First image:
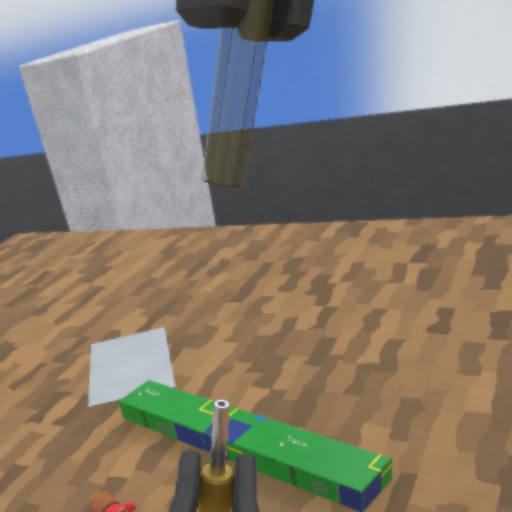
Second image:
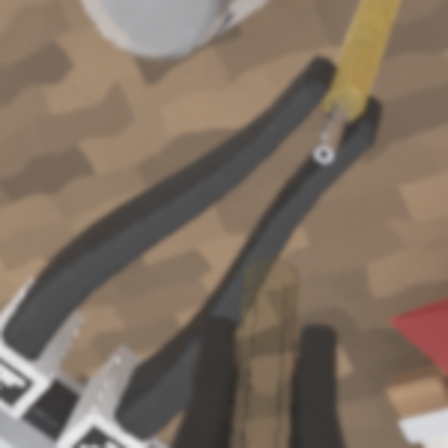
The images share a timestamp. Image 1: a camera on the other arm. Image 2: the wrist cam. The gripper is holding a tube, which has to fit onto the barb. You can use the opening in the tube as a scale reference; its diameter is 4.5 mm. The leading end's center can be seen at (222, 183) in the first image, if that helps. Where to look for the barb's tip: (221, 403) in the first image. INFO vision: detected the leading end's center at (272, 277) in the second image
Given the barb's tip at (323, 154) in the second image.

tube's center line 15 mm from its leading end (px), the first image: (235, 93)
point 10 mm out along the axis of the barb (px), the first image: (224, 365)
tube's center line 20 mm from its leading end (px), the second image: (266, 355)
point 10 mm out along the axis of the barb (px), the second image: (313, 182)
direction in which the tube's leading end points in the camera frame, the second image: [0.07, -0.55, 0.83]
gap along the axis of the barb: 46.3 mm
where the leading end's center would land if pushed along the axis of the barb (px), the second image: (327, 132)
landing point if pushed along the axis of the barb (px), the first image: (211, 393)
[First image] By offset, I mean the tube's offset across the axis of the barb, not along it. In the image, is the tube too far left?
Yes
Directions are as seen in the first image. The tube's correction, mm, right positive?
2.5 mm
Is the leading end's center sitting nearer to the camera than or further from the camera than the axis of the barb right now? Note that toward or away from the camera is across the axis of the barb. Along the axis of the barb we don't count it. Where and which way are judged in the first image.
further
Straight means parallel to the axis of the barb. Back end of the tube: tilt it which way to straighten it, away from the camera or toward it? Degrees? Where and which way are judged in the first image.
Toward the camera, 9°
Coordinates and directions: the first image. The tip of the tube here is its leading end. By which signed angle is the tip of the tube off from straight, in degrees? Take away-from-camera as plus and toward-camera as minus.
-9°
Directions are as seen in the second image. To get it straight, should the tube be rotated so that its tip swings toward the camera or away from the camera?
Toward the camera
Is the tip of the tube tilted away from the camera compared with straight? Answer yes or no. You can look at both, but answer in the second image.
yes
